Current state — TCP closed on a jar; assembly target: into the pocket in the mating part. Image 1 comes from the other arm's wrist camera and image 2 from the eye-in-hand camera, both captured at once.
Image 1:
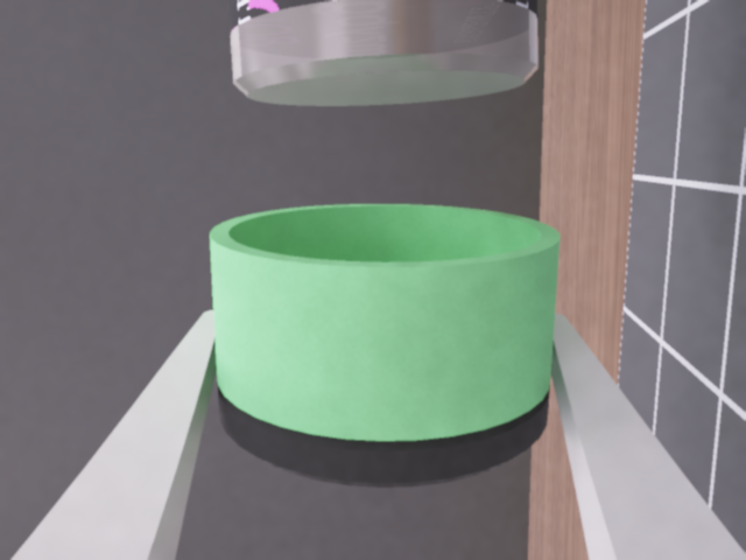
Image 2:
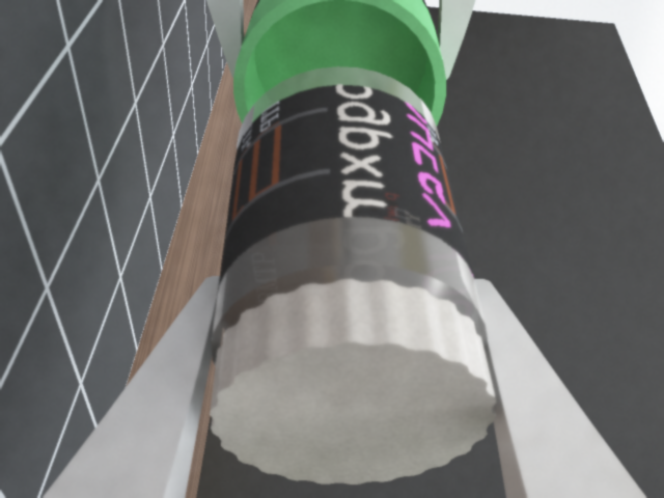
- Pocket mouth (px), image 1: x=384, y=228
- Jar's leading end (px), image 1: x=385, y=91
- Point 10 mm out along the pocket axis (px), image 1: x=384, y=170
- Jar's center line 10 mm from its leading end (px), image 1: x=382, y=31
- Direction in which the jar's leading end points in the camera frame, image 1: [0.05, 0.99, 0.13]
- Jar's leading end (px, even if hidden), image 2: x=337, y=152
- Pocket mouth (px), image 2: x=339, y=96
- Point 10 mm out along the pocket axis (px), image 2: x=338, y=113
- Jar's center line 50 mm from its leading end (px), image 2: x=346, y=304
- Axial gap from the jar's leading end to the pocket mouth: 23 mm
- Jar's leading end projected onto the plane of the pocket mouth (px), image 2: x=339, y=108
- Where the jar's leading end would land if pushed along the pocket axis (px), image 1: x=384, y=224
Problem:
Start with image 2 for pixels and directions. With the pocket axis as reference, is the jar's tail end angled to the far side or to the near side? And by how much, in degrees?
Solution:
Far side, 6 deg
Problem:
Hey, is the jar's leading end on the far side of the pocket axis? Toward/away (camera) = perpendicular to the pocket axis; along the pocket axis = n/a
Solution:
Yes
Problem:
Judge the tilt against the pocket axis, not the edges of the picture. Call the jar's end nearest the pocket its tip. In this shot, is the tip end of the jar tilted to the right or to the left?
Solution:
It's tilted to the left.
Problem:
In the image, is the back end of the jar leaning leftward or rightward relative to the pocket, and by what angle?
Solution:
Rightward, 3°
